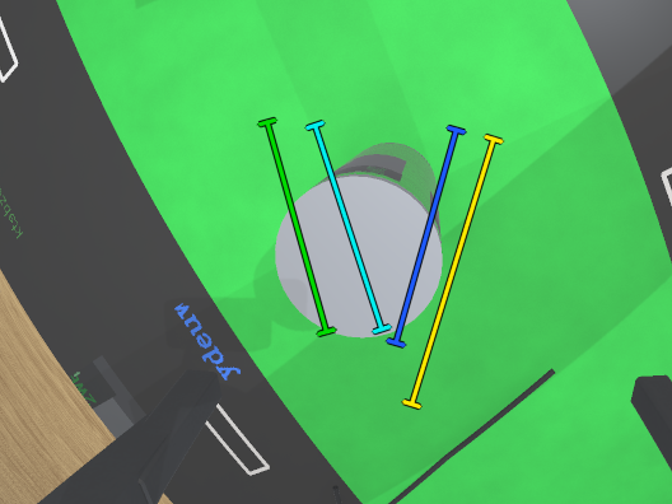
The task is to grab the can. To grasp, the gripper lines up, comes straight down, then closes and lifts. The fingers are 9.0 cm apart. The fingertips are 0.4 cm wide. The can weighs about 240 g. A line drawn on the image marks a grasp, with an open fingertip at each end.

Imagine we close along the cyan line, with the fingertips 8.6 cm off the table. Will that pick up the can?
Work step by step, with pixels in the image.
Open fingertips: (315, 125) and (381, 329)
Way in: clear.
The fingers overlap it by 4.8 cm from their tips.
Width at the pads: 5.0 cm
Once gripped, the pads press on it about 15° from head-on.
Weight: about 240 g
Center of mass: (378, 214), 1.1 cm horizontally from the middle of where it's gripped
The pads can hold that.
Answer: Yes
